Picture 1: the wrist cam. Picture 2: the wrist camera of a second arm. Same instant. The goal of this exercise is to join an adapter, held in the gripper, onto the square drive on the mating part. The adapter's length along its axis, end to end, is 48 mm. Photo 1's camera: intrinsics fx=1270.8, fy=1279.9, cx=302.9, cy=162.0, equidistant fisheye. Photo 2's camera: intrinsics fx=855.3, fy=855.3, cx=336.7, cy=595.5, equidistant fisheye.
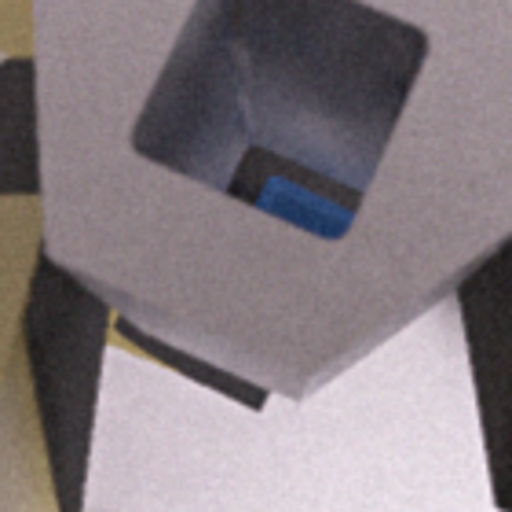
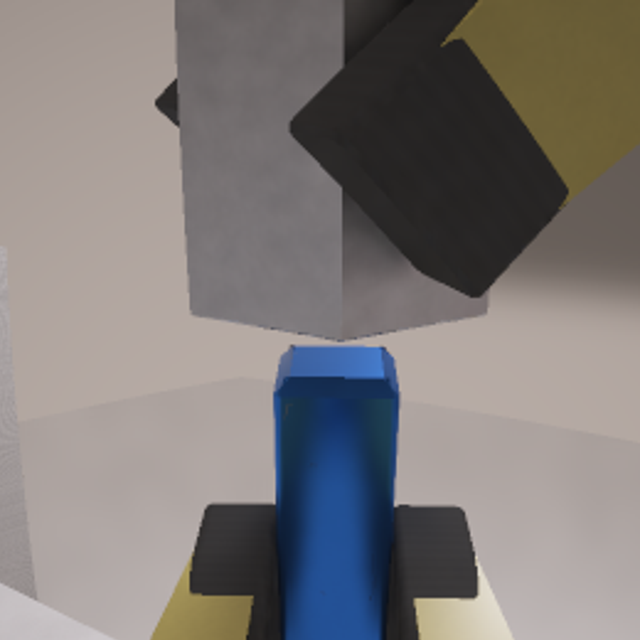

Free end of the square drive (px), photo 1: [301, 255]
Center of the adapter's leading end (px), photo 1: [283, 233]
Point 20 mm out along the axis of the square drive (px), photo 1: [307, 224]
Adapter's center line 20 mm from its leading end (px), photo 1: [282, 190]
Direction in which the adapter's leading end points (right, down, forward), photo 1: [-0.01, 0.22, 0.98]
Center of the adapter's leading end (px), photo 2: [337, 289]
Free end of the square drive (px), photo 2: [337, 360]
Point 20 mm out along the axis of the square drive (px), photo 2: [340, 172]
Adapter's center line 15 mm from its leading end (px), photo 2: [338, 141]
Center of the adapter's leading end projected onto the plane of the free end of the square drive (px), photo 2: [336, 367]
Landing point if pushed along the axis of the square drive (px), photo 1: [282, 245]
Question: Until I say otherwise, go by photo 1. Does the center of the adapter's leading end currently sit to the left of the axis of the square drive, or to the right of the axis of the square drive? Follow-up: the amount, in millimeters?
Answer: 1.9 mm left
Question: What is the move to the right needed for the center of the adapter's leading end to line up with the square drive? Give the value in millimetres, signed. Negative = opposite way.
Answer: 1.9
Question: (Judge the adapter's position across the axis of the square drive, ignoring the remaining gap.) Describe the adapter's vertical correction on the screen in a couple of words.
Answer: Move it down
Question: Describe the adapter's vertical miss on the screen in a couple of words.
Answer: Too far up
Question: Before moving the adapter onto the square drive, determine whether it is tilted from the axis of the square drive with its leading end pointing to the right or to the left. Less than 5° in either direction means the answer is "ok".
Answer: ok
